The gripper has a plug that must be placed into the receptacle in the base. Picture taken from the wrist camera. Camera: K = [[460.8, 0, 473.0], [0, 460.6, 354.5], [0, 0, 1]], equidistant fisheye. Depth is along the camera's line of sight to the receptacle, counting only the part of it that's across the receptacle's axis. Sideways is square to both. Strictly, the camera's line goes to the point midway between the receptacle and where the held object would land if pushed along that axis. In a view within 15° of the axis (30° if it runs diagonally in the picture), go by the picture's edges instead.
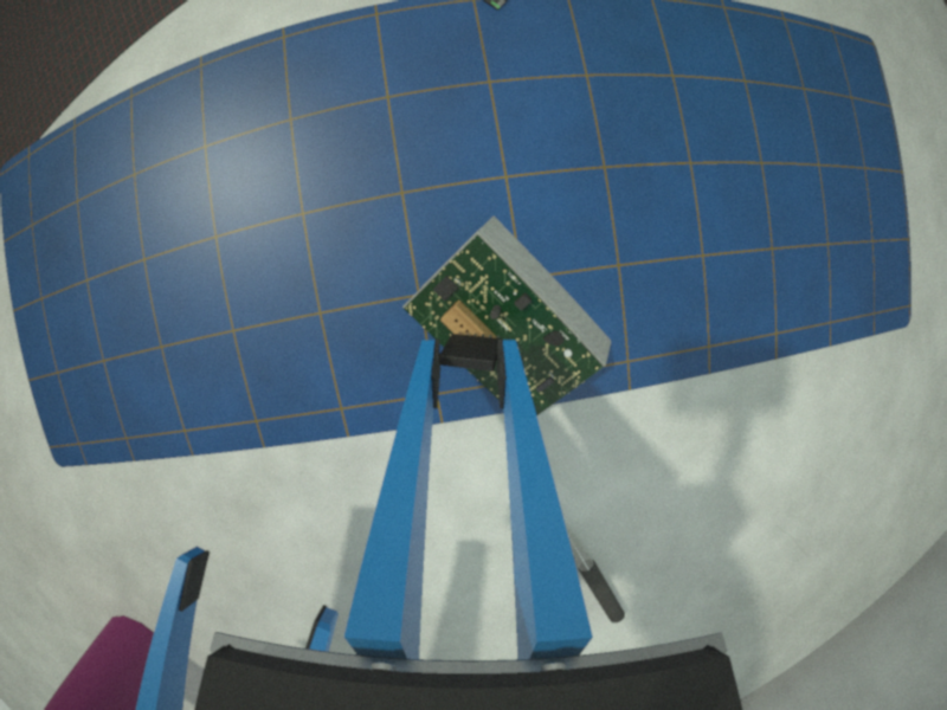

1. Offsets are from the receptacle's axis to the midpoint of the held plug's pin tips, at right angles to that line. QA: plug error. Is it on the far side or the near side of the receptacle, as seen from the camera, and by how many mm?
Near side, 3 mm

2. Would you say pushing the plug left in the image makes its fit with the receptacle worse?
No

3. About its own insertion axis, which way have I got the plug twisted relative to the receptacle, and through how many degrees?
Counterclockwise, through 42.6 degrees.
